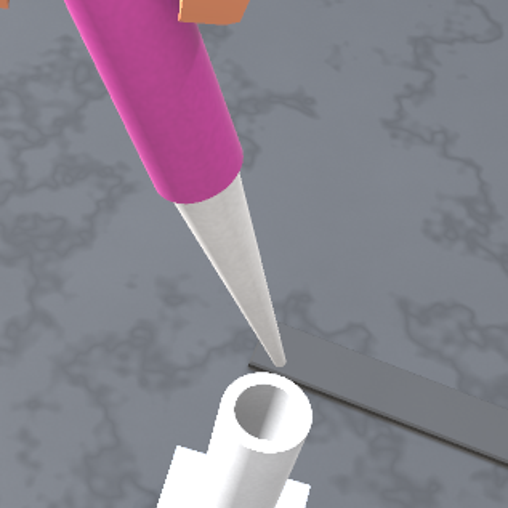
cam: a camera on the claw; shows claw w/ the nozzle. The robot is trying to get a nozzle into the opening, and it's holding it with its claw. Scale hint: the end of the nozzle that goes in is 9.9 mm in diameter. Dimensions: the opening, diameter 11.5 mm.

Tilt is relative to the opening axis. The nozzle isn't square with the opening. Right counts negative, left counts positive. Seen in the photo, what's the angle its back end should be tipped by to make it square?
-23°
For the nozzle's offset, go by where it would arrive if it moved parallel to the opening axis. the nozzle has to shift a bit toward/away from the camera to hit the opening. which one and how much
toward, 3 mm
